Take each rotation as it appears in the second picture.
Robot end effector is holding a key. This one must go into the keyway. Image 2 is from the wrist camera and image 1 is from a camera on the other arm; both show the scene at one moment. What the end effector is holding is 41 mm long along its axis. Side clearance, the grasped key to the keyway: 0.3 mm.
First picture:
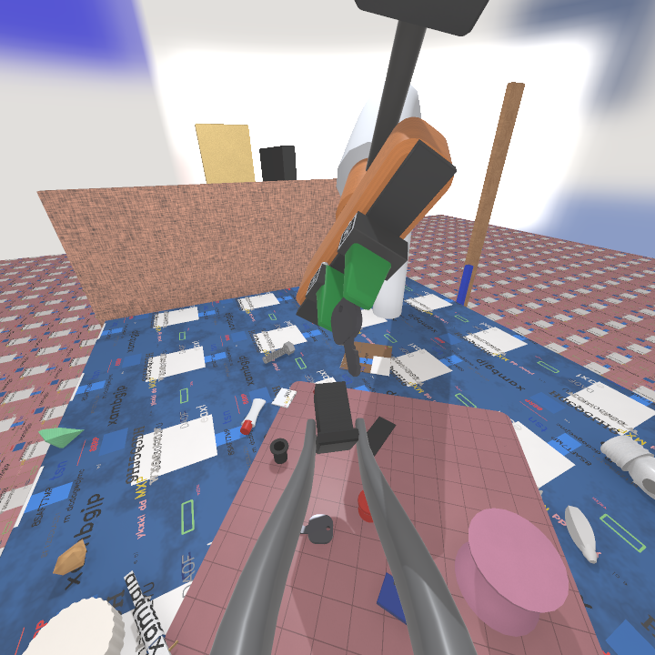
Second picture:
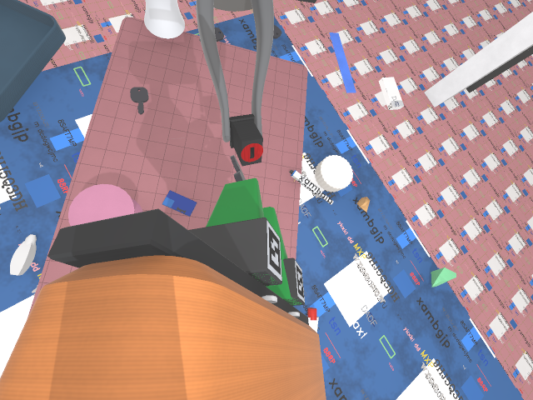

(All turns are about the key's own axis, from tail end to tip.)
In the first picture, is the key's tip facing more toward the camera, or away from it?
Toward
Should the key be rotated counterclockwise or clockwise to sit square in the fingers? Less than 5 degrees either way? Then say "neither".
neither
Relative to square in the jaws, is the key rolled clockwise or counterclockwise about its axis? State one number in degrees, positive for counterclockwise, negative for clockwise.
0.0
